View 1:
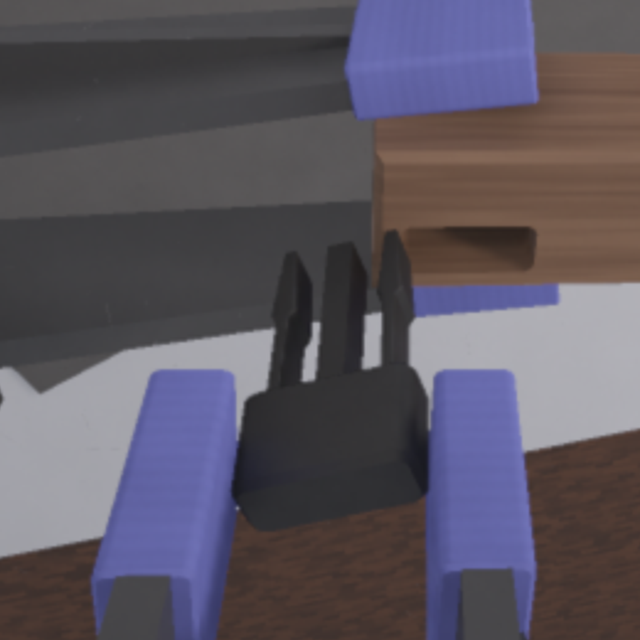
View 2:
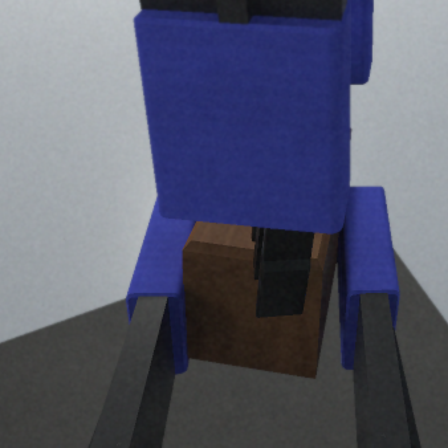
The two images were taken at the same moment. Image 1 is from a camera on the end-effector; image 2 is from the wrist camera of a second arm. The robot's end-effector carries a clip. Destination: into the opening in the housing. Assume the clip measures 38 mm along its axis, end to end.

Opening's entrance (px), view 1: [468, 250]
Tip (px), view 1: [348, 258]
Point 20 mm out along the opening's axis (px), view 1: [478, 352]
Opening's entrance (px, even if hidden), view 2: [293, 203]
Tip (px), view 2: [275, 271]
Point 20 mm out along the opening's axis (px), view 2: [296, 117]
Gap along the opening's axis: 0.8 mm
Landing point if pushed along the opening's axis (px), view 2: [275, 274]
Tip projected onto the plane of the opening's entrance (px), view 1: [348, 254]
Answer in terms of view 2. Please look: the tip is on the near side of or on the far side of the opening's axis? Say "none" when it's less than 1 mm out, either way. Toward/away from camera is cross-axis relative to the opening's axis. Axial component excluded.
Near side
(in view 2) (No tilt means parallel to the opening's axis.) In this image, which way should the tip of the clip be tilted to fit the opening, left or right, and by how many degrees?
Right, 4 degrees
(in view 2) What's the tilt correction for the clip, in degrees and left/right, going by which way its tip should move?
4° right
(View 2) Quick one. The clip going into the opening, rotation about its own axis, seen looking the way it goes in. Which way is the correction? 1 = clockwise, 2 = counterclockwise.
1
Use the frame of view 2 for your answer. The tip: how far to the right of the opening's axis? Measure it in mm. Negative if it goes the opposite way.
-2.7
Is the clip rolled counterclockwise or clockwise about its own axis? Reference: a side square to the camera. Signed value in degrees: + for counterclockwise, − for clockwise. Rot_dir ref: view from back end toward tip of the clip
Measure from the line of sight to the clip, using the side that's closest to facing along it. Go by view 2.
+10
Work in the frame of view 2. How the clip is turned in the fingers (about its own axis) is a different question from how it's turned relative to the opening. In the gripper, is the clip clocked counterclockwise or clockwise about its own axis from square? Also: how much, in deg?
18° counterclockwise
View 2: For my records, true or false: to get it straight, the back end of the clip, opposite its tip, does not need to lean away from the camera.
False
